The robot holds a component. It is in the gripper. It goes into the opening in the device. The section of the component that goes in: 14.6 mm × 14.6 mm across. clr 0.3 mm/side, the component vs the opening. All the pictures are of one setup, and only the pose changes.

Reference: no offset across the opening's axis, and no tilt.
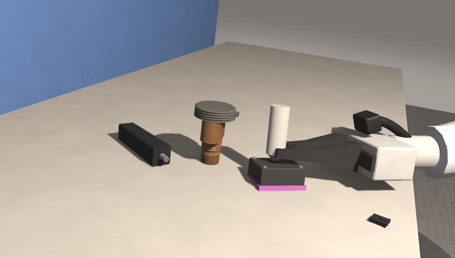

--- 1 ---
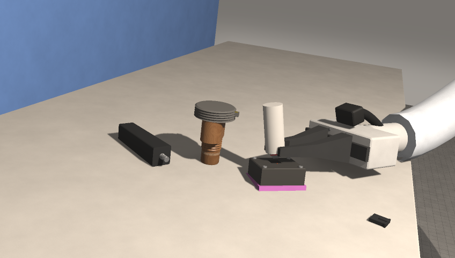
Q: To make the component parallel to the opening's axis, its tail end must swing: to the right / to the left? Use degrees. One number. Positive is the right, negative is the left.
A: +9

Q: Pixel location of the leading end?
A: [275, 157]

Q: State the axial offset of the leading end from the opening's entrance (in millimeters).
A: 5 mm

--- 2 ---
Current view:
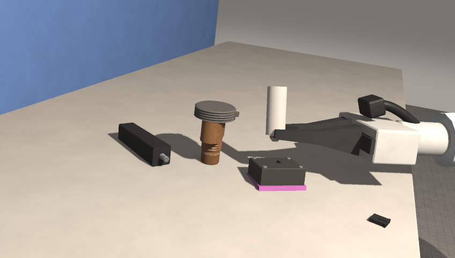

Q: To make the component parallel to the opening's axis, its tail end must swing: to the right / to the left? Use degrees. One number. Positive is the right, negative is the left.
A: +4

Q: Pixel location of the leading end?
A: [275, 141]

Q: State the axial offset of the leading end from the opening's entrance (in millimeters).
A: 26 mm

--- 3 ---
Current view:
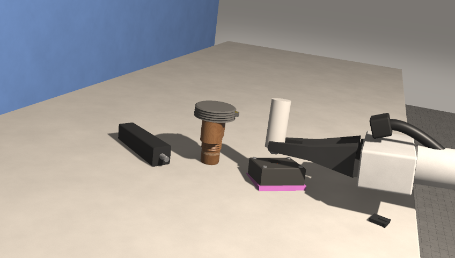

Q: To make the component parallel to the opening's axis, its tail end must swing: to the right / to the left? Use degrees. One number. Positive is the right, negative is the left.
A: -2

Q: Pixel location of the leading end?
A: [273, 153]

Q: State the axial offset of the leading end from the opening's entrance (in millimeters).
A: 10 mm

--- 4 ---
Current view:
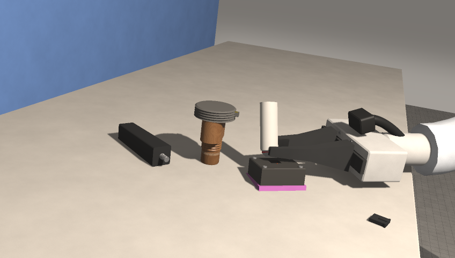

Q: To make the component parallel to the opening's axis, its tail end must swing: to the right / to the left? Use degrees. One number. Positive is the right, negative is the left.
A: +7

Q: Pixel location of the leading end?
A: [269, 156]

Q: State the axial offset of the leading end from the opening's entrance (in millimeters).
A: 4 mm

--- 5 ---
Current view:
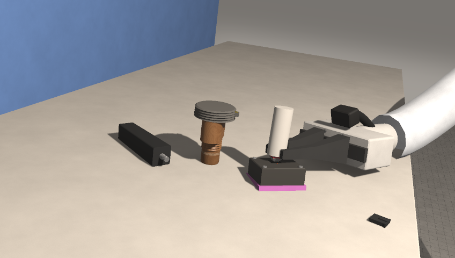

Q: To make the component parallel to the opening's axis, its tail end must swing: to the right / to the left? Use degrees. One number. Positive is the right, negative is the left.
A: -3

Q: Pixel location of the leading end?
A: [275, 160]

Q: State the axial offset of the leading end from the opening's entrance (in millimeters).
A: 0 mm

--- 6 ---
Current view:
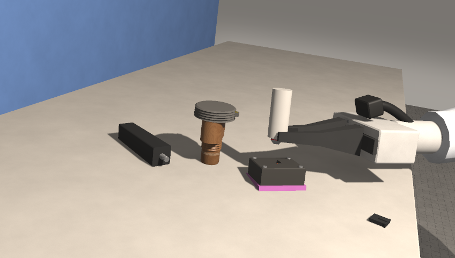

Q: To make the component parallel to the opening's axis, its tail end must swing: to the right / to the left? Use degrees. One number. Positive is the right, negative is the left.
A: 0

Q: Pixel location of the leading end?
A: [276, 143]

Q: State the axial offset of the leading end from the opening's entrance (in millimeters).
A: 24 mm

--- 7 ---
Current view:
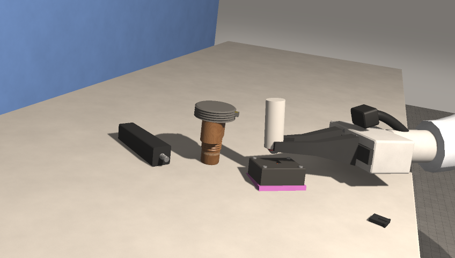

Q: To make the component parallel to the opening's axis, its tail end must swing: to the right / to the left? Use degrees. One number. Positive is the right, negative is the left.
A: +3

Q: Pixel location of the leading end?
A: [273, 152]

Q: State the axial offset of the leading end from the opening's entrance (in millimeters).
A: 10 mm
